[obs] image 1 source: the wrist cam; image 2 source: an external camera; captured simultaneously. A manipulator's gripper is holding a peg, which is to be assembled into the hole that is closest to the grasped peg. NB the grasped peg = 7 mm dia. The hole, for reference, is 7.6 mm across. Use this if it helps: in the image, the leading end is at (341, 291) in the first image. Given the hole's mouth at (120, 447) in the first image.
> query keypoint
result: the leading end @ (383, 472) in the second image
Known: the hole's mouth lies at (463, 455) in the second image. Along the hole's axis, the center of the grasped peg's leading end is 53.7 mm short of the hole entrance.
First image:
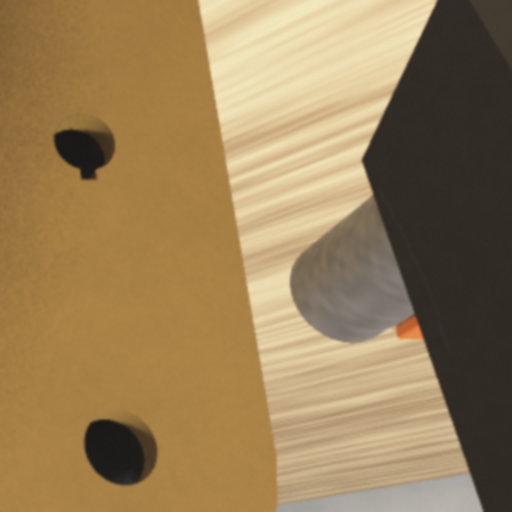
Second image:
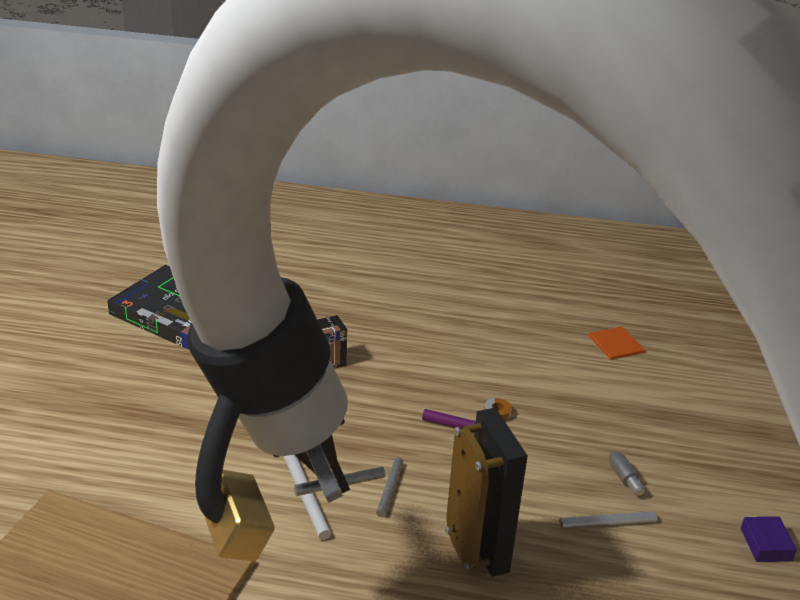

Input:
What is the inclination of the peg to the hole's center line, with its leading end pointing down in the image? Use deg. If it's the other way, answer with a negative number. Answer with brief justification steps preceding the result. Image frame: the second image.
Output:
Leading end at (383, 472)
50 mm back along its center line: (305, 488)
If it were straight, that would be at (305, 488)
The difference has a component of 0.1 px down in the image
At about 1.68 px/mm, that's 0.1 / 1.68 = 0.1 mm
Its rear end leans asin(0.1 / 50) = 0° that way
Answer: 0
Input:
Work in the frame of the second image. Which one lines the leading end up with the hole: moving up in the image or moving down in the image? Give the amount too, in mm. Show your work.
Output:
Leading end at (383, 472), hole at (463, 455)
Gap along the axis ≈ 53.7 mm
Pushed straight in, it lands at (463, 455)
Its miss has a component of 0.0 px down in the image
Scale that way ≈ 1.6 px/mm
Offset = 0.0 / 1.6 = 0.0 mm
Answer: 0.0 mm
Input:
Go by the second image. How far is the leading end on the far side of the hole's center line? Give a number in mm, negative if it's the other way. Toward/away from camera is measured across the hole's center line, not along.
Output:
0.0
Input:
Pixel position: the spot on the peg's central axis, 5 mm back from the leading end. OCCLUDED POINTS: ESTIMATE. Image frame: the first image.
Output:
(373, 268)
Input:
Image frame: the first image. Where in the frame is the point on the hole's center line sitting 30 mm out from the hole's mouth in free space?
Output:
(221, 376)
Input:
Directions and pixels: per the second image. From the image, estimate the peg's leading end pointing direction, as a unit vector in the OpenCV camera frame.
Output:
[0.94, -0.15, 0.31]
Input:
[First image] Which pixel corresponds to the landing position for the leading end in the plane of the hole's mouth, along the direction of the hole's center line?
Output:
(120, 447)
